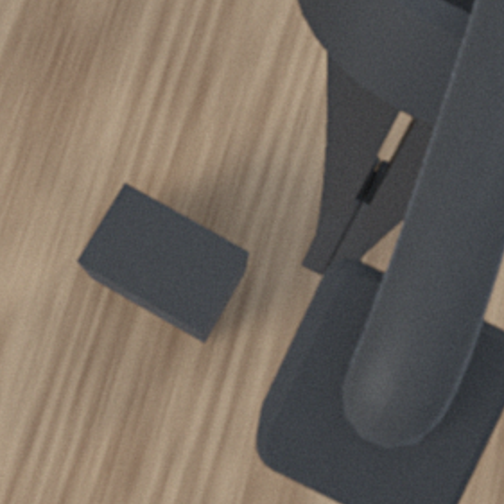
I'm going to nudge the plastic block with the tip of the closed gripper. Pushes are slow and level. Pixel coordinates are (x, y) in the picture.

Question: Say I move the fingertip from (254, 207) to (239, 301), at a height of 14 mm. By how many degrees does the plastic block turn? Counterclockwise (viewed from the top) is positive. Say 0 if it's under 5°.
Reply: -32
